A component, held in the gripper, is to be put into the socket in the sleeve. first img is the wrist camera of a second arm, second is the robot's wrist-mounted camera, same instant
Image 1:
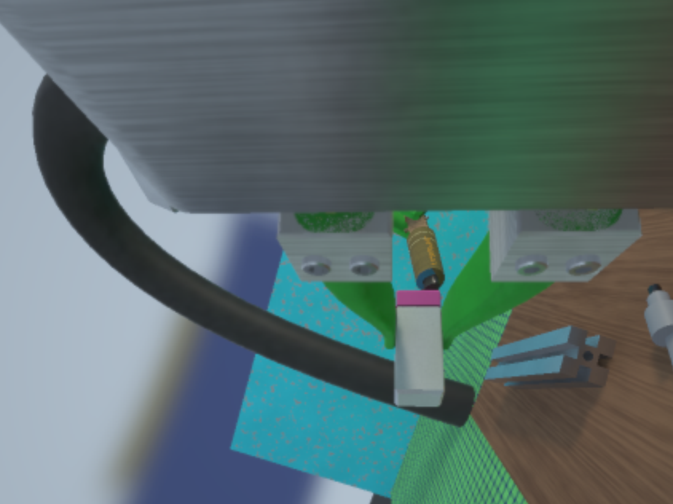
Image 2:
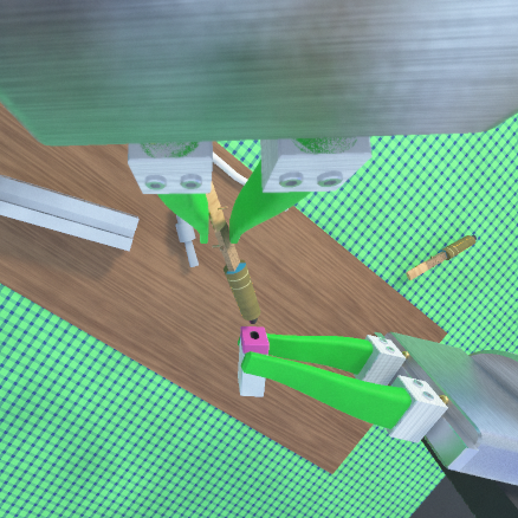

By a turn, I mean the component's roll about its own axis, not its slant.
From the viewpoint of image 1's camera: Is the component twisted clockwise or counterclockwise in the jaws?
counterclockwise
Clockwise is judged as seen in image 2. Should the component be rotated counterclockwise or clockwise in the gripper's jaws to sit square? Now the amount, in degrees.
counterclockwise, 27°
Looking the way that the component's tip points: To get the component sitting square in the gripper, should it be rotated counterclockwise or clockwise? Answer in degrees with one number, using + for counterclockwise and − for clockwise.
27
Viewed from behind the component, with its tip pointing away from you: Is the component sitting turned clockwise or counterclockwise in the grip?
clockwise
